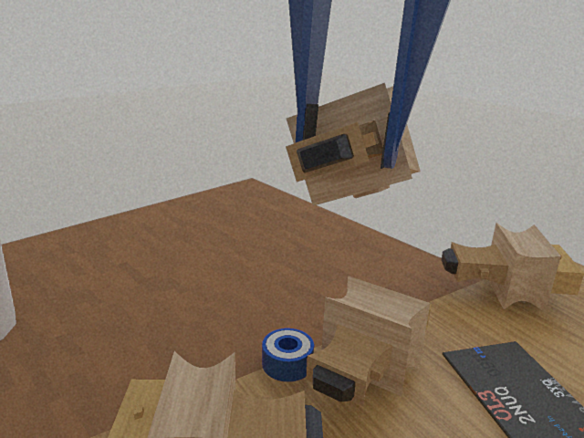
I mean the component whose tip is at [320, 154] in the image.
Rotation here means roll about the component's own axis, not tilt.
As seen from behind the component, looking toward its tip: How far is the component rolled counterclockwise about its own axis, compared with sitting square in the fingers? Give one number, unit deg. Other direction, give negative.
-25

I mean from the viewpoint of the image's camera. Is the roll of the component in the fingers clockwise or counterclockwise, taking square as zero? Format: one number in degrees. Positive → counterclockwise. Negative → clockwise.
25
